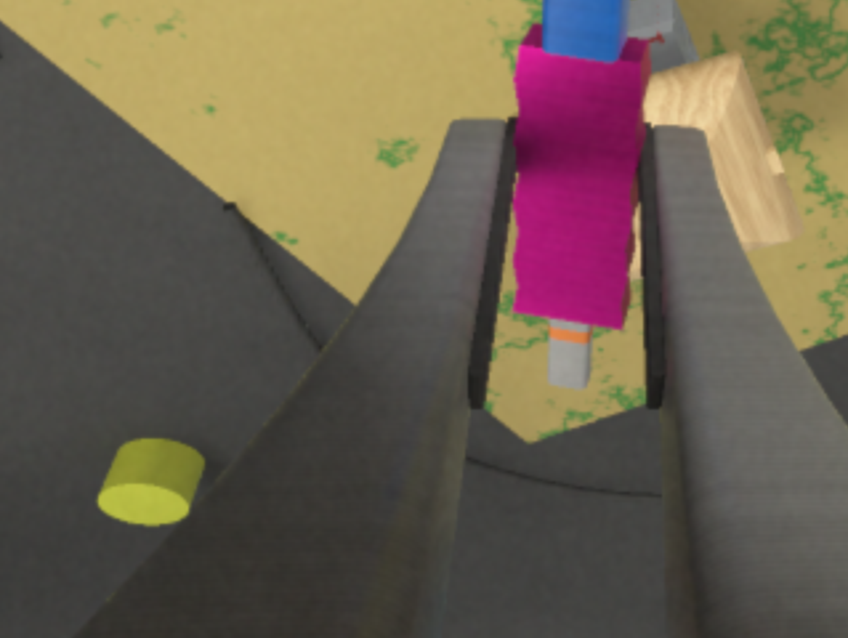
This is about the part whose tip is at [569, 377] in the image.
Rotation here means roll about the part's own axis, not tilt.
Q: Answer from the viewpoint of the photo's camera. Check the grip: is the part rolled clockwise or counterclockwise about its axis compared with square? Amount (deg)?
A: 11.9 degrees clockwise

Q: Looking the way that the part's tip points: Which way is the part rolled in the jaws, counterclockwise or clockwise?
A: clockwise
